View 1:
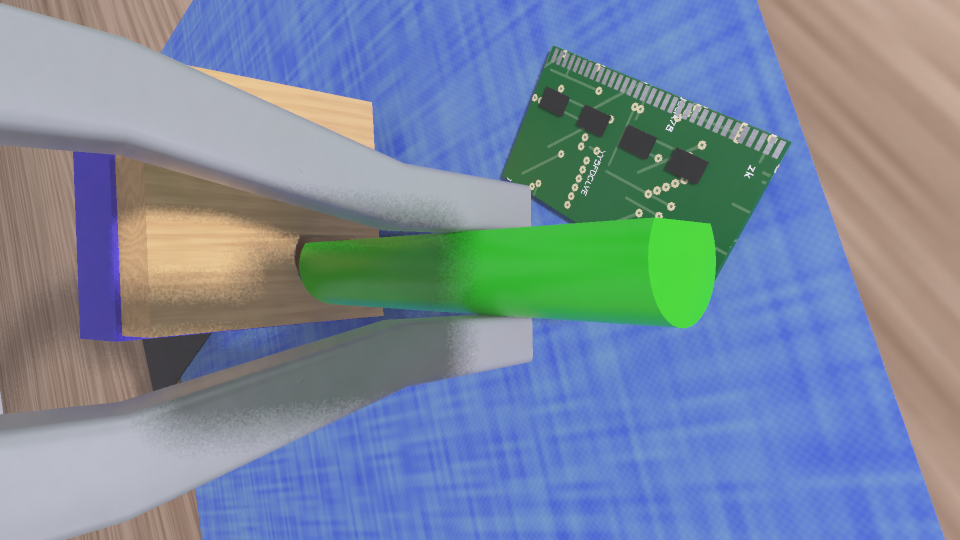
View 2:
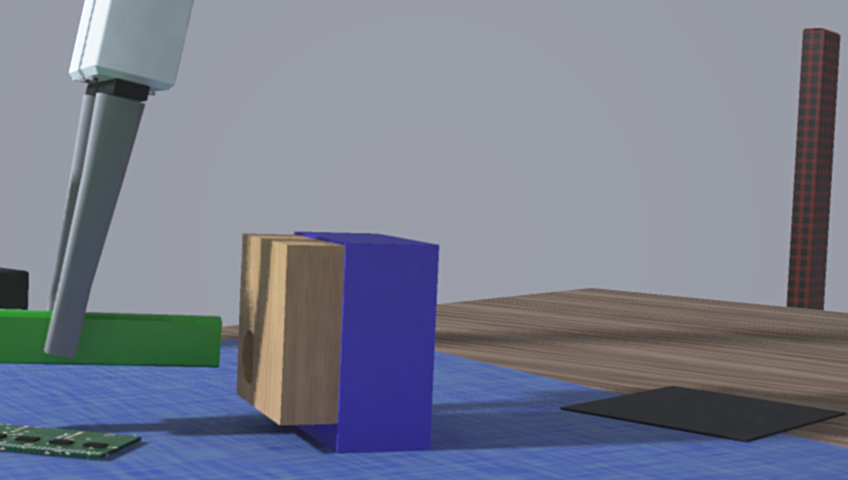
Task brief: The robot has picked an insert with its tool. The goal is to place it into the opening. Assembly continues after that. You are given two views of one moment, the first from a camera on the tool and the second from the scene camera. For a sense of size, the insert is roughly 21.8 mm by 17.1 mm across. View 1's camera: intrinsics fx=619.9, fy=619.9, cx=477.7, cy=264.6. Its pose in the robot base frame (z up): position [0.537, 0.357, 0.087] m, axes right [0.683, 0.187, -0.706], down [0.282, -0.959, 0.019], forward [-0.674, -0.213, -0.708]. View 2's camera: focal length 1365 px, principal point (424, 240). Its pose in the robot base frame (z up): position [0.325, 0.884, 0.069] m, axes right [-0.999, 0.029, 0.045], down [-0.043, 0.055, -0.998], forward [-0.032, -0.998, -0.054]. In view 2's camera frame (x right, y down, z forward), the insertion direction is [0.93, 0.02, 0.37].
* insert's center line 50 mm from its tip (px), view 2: (96, 338)

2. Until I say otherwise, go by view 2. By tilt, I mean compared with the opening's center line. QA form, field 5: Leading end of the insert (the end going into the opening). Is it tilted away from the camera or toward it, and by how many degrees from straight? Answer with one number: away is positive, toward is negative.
-3°

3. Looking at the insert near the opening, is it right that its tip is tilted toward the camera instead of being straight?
Yes
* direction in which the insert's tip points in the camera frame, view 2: [0.95, 0.05, 0.32]

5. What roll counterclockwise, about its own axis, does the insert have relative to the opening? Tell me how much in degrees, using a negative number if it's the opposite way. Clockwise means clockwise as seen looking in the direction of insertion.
-2

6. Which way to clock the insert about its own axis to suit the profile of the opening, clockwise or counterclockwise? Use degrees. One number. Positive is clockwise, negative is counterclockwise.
-2
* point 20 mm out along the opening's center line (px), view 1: (367, 253)
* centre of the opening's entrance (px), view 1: (329, 258)
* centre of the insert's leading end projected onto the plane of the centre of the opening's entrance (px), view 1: (311, 268)
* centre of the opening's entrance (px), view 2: (248, 357)
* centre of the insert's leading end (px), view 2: (218, 341)
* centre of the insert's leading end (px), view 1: (334, 265)
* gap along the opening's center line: 13 mm
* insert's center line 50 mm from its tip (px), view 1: (450, 263)

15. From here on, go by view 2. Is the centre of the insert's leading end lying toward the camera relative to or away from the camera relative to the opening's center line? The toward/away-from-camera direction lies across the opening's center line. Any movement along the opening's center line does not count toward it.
away

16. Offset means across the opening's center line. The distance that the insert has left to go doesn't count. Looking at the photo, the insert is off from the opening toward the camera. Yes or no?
No
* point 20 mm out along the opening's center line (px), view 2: (201, 358)
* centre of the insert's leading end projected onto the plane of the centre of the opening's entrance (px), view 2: (247, 341)

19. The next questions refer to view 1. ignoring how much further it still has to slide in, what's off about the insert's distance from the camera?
it's too close
